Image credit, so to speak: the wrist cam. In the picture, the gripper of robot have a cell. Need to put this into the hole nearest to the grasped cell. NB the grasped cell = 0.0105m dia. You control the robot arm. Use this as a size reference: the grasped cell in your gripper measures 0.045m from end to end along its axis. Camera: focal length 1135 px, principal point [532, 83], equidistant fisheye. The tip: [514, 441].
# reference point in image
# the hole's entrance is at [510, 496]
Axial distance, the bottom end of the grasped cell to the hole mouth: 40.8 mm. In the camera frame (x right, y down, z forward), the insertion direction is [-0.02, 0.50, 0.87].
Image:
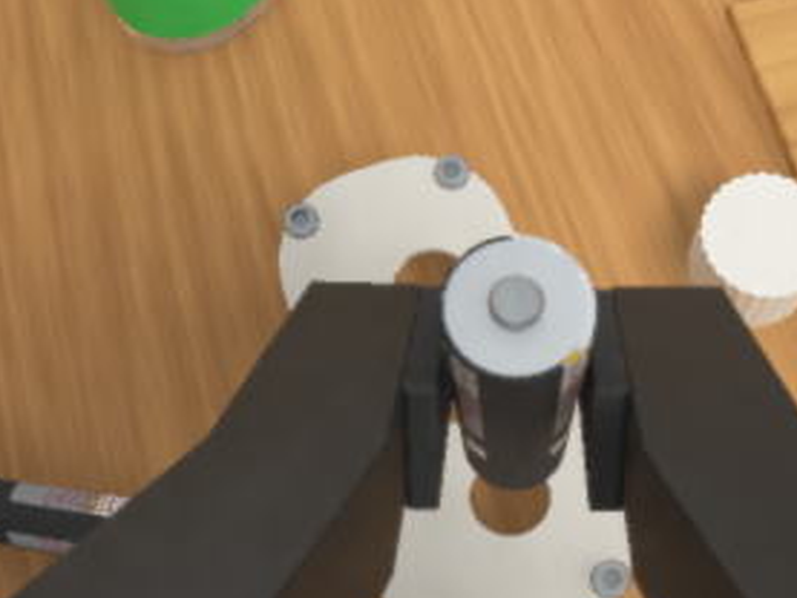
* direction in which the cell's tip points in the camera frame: [-0.02, 0.50, 0.87]
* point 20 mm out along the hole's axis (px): [509, 471]
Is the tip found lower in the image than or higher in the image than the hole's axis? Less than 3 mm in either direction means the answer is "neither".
neither
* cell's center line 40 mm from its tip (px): [516, 324]
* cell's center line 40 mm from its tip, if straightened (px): [516, 324]
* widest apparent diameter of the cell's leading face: 99 px
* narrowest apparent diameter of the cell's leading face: 95 px
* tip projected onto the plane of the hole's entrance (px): [514, 500]
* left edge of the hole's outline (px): [469, 495]
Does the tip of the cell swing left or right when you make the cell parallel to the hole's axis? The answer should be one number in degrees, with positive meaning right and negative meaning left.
0
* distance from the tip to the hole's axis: 0.8 mm
